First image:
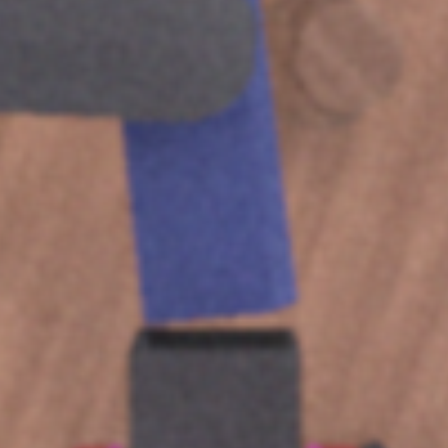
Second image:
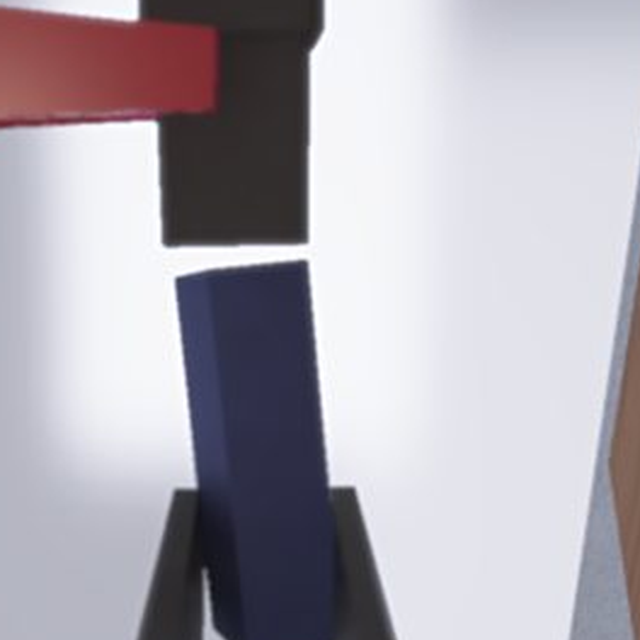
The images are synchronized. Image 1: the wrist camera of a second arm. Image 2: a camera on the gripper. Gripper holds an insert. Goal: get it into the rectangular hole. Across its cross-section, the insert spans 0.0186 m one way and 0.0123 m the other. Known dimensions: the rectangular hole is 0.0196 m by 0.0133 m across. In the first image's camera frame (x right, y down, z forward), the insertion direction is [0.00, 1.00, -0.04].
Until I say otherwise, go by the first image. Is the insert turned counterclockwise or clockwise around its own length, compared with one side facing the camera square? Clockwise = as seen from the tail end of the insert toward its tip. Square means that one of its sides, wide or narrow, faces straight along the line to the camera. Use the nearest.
Clockwise
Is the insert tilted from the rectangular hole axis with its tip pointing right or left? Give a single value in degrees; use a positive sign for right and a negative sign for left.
+7
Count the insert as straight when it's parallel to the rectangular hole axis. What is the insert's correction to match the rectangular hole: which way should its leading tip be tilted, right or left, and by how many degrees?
Left, 7 degrees
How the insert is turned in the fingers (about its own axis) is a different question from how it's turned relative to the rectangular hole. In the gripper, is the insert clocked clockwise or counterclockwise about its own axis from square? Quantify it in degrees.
Clockwise, 17 degrees
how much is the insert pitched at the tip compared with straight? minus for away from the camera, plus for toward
+5°
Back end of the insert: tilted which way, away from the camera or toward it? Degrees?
Away from the camera, 5°
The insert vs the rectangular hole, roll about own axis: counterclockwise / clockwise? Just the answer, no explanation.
Clockwise
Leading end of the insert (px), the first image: (222, 314)
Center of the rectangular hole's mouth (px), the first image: (215, 338)
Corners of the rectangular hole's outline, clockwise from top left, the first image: (147, 328), (284, 328), (288, 348), (140, 348)
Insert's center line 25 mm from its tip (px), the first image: (200, 133)
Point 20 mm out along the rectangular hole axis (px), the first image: (215, 191)
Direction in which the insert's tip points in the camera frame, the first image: [0.12, 0.98, -0.13]
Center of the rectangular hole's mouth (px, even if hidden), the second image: (237, 240)
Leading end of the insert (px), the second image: (237, 267)
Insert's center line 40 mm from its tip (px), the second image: (269, 585)
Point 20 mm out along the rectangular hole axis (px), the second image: (240, 404)
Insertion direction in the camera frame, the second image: [-0.02, -0.95, -0.31]
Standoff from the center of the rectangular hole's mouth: 3.3 mm
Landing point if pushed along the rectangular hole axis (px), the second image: (236, 239)
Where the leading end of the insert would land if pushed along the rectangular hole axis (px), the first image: (222, 338)
